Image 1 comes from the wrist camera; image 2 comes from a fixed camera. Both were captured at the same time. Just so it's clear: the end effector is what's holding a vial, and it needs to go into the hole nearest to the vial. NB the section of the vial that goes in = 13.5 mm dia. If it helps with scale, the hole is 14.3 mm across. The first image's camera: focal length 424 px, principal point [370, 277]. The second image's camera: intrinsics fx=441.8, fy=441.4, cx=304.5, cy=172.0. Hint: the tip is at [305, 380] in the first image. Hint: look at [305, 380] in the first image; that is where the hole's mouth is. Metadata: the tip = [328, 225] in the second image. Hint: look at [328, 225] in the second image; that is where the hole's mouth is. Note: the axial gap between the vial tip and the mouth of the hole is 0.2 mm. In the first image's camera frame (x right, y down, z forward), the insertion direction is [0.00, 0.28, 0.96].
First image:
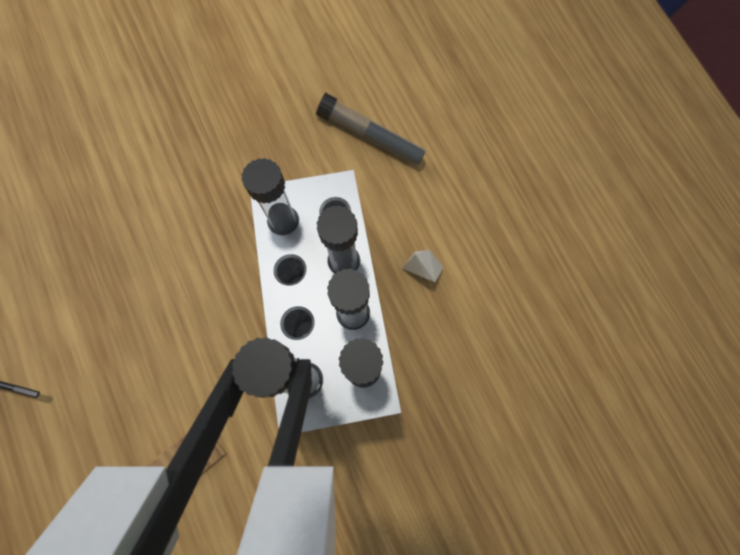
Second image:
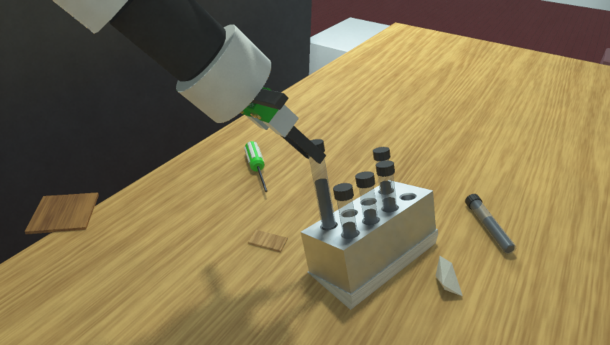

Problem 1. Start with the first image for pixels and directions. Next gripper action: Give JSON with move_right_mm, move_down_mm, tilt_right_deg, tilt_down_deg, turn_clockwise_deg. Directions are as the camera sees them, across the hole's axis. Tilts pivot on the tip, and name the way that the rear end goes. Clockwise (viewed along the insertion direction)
{"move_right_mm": 0.0, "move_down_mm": 0.0, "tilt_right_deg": 0, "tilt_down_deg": 0, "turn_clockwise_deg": 0}

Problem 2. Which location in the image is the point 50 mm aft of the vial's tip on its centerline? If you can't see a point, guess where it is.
[284, 373]

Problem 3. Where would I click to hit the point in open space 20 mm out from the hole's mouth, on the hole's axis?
[298, 378]

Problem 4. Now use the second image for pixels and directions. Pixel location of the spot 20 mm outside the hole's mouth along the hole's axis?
[325, 206]

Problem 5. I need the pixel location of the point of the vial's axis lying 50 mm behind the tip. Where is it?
[320, 176]

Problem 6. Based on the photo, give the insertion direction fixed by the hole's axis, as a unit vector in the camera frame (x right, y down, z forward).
[0.18, 0.91, 0.36]

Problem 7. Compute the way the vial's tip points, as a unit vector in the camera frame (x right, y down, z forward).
[0.18, 0.91, 0.36]

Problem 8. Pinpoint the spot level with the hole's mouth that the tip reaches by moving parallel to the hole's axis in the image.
[328, 225]

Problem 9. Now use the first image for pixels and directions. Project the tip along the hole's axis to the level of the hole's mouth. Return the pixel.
[305, 380]
